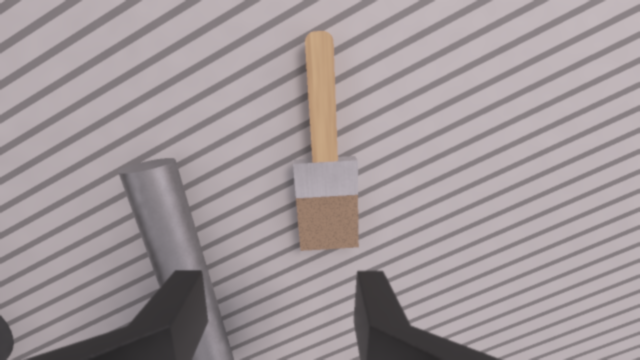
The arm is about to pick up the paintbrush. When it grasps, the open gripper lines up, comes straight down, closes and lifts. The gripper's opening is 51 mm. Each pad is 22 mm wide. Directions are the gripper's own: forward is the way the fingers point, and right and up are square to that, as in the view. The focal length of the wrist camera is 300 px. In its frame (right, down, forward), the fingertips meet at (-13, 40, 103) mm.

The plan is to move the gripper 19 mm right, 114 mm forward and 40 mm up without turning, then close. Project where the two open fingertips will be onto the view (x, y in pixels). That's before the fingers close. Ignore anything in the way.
(286, 128) and (363, 129)

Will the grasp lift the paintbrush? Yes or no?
No

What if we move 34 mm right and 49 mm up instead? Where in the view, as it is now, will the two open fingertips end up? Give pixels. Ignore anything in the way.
(306, 159) and (478, 161)

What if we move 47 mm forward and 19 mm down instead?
(240, 264) and (340, 265)

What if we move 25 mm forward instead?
(225, 256) and (346, 256)

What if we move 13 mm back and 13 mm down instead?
(196, 359) and (359, 357)
